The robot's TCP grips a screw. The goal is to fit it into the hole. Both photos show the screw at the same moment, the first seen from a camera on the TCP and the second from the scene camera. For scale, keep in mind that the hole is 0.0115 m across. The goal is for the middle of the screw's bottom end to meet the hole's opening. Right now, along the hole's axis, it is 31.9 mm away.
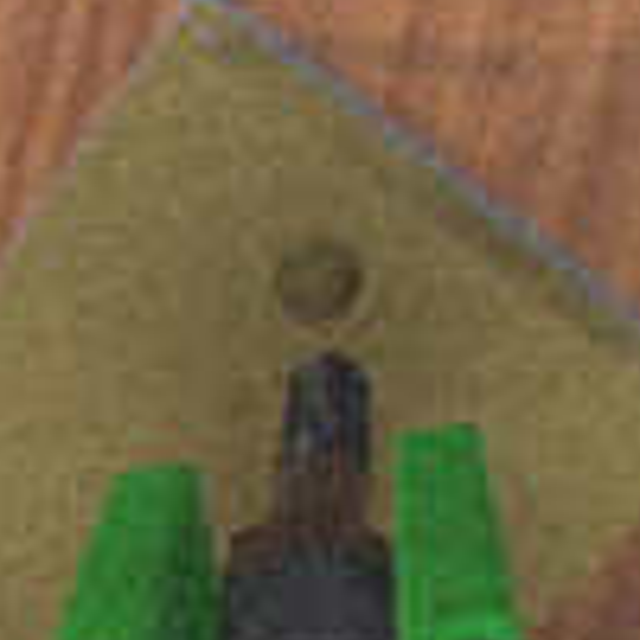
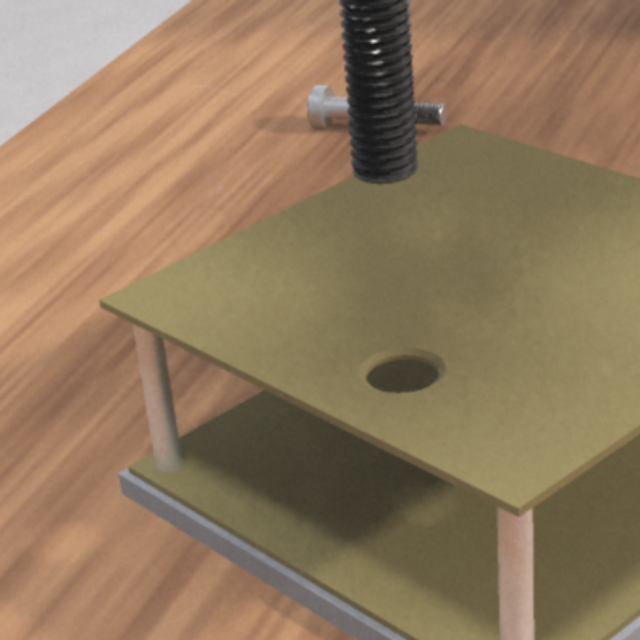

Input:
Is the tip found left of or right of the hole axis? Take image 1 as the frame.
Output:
Right

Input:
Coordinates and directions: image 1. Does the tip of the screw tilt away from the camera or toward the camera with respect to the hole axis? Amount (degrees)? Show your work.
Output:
If it were straight, the screw would be seen about 20° from end-on
It's seen about 20° from end-on
Its rear end leans 20 - 20 = 0°
=> 0 deg

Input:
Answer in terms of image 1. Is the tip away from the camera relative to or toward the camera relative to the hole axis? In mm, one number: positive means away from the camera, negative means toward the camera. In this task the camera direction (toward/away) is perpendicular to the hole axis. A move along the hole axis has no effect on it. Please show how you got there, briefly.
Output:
Image 1: tip at (327, 390), hole at (323, 282)
Image 2: tip at (385, 171), hole at (402, 369)
Let g be the gap along the axis, d the offset away from image 1's camera, and s the offset to the right in image 1
s ≈ 1.6 mm
In image 1 it looks 12.5 mm out along the axis: 0.28 g + 0.96 d - 0.01 s = 12.5
In image 2 it looks 29.3 mm out along the axis: 0.85 g + 0.51 d + 0.11 s = 29.3
Solving: g = 32.0 mm, d = 3.7 mm
=> 3.7

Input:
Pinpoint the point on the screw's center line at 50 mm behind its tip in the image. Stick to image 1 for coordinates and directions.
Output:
(316, 588)

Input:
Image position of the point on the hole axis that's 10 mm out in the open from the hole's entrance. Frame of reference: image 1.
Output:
(321, 303)

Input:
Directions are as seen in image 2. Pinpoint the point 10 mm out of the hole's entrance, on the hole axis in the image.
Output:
(398, 313)

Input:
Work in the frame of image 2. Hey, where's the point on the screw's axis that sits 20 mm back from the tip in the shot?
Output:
(377, 39)

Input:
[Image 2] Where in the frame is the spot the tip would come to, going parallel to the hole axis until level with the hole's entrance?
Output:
(396, 357)

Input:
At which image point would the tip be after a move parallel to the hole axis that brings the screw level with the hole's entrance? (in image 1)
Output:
(332, 309)

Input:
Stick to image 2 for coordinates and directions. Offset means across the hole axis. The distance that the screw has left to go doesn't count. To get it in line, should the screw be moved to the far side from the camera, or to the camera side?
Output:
To the camera side, 4.0 mm.

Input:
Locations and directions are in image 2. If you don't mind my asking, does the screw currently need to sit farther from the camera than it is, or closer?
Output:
closer
